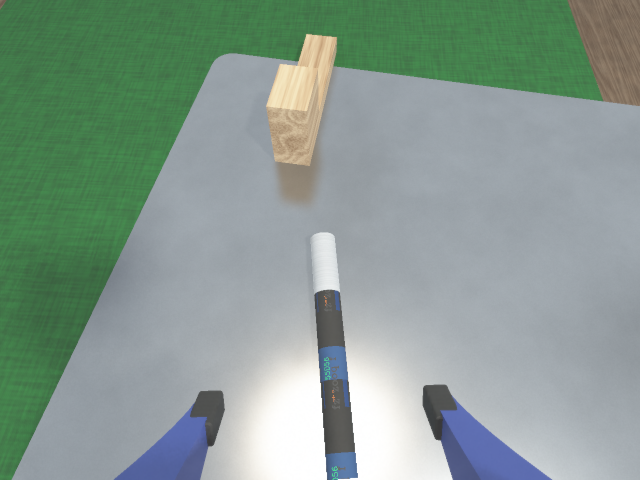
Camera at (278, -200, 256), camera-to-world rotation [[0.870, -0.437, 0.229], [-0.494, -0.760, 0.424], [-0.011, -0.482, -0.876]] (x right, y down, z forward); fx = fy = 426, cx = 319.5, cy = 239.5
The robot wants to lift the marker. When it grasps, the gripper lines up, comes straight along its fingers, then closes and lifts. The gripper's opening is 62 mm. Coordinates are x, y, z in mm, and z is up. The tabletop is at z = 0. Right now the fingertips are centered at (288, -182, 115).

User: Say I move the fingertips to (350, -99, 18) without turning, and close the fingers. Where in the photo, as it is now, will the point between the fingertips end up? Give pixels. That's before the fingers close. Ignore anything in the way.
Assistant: (344, 249)

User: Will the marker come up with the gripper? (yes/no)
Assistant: no

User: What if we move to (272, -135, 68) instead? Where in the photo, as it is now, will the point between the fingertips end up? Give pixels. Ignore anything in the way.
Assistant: (242, 337)

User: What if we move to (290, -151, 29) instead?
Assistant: (299, 367)

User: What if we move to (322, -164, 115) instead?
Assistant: (382, 299)

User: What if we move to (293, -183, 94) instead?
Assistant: (338, 403)
